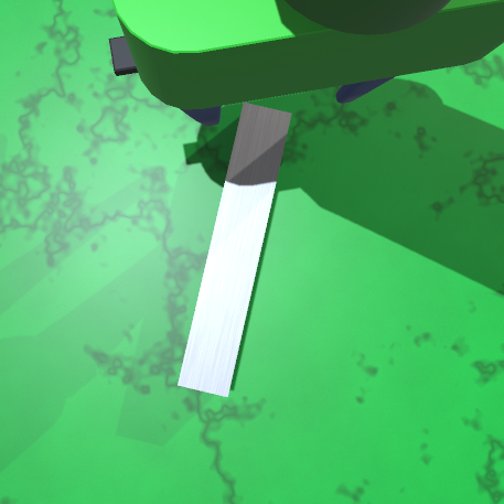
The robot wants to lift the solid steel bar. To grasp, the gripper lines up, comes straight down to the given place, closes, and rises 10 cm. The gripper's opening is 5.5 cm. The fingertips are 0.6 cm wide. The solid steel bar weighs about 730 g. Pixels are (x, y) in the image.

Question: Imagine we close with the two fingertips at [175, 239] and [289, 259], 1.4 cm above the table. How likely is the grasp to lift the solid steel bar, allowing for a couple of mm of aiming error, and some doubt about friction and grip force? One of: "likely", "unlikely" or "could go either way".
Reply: likely
